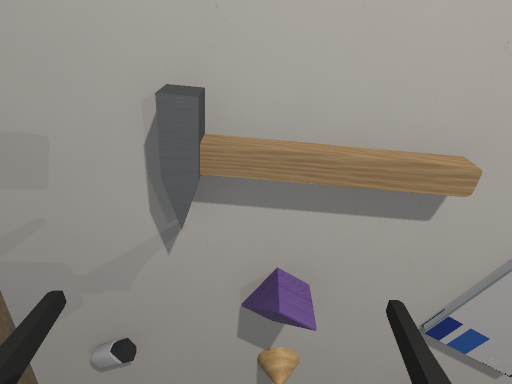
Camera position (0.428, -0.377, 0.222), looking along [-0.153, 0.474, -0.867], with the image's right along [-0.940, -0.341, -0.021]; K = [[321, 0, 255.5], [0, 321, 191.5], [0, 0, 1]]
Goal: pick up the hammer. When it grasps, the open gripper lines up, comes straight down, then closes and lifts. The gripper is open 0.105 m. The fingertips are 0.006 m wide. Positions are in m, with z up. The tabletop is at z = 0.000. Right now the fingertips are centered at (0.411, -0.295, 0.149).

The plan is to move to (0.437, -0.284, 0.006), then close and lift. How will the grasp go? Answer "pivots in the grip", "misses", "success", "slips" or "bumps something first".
bumps something first

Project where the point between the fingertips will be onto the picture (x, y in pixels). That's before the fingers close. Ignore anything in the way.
(205, 142)

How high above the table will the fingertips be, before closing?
0.006 m

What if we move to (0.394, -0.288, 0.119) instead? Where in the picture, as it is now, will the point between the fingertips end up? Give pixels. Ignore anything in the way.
(264, 265)

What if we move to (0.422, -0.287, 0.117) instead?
(200, 245)

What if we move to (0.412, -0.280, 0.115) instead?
(220, 261)

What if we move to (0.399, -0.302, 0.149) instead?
(266, 295)
